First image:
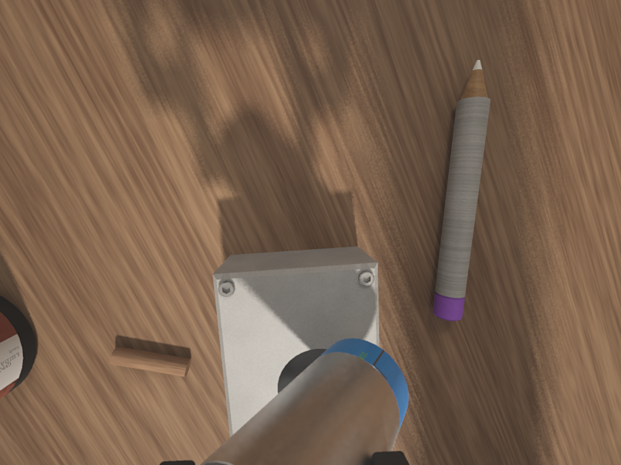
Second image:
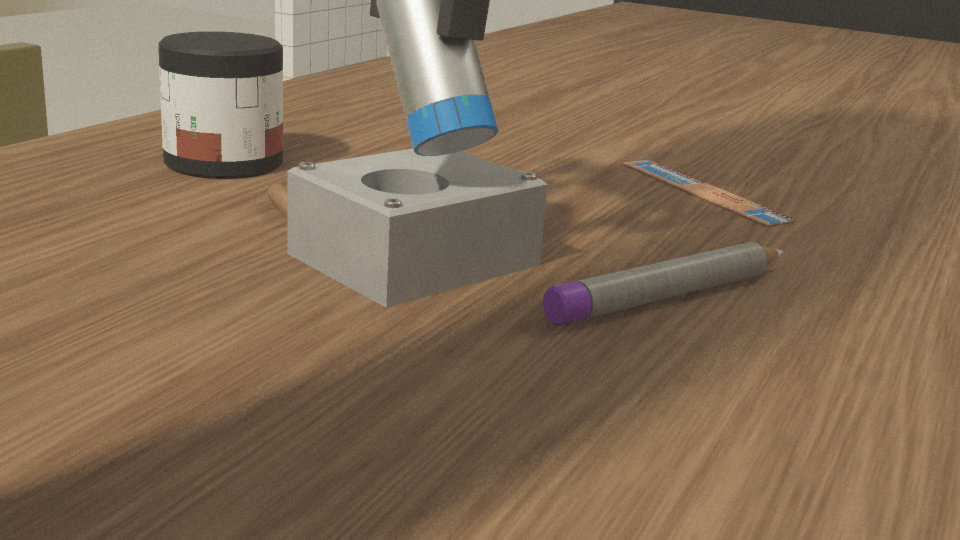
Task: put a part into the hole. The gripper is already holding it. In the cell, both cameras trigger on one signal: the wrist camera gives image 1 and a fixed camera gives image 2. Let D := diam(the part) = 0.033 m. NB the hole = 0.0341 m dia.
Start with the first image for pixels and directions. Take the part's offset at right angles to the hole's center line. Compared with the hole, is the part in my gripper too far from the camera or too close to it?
It's too close to the camera.
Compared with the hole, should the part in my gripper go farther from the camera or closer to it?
It should go farther from the camera.
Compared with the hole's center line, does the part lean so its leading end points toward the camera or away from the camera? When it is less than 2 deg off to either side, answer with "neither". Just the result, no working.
Away
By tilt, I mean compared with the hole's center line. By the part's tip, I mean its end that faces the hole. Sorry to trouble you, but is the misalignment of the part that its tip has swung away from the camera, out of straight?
Yes
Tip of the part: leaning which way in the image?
Right
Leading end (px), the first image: (361, 383)
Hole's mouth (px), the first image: (318, 386)
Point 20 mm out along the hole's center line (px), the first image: (323, 423)
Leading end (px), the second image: (456, 141)
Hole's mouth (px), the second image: (405, 181)
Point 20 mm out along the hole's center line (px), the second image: (407, 130)
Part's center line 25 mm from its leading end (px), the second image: (440, 80)
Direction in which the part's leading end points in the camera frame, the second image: [0.25, 0.96, -0.13]
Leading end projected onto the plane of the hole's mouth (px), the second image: (453, 186)
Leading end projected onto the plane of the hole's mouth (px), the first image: (351, 356)
